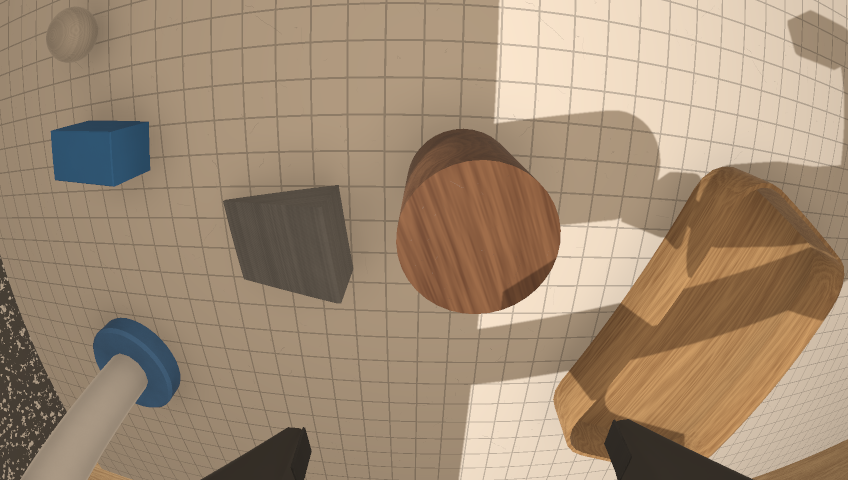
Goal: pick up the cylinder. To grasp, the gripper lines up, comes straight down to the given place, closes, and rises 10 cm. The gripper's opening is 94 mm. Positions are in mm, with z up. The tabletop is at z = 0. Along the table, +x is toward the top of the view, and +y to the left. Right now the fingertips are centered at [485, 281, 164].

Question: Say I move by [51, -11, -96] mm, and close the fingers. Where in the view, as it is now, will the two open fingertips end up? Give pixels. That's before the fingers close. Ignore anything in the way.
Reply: [370, 191] and [576, 191]

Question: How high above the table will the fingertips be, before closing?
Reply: 68 mm

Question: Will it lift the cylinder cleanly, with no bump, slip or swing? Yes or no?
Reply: Yes

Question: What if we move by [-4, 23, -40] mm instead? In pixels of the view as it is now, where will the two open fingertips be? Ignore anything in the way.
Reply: [276, 365] and [516, 368]

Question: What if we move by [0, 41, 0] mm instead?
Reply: [193, 423] and [481, 442]

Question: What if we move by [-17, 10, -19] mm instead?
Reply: [300, 429] and [555, 429]

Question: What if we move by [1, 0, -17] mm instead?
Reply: [319, 401] and [593, 396]

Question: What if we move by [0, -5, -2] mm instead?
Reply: [323, 436] and [619, 426]
